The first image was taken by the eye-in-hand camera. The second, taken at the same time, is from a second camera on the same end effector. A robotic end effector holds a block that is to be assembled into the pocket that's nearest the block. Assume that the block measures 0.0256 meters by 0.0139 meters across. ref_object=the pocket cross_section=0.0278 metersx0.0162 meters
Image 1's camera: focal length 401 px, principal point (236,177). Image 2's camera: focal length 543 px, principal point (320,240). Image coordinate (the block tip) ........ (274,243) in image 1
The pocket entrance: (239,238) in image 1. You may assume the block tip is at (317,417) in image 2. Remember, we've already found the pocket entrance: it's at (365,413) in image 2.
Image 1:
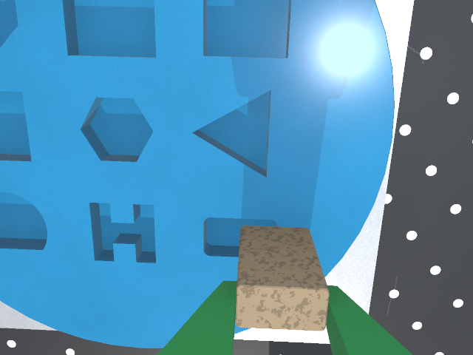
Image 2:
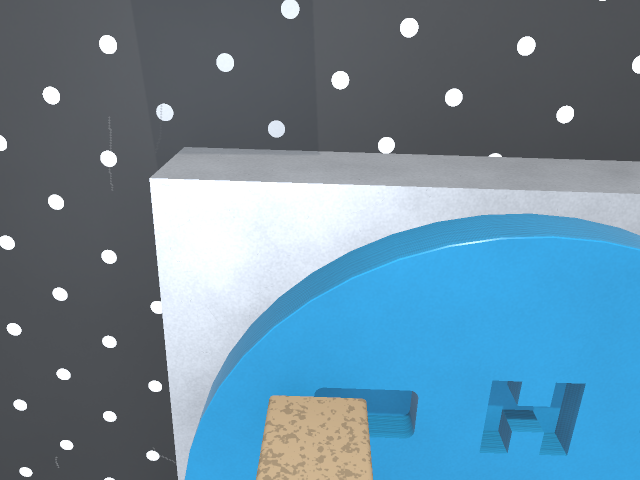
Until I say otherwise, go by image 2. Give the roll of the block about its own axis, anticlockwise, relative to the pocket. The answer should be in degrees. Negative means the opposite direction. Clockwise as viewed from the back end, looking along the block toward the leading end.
0
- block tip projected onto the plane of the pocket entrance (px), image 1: (273,240)
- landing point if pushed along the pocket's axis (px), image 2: (317,411)
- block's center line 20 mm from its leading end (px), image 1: (277,271)

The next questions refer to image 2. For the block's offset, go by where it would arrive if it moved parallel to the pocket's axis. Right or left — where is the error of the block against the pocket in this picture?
Left

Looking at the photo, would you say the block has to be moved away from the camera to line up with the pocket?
Yes
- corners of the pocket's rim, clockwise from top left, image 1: (203,217), (277,220), (275,258), (203,255)
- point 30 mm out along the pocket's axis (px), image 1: (236,281)
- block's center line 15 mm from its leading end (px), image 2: (315,459)
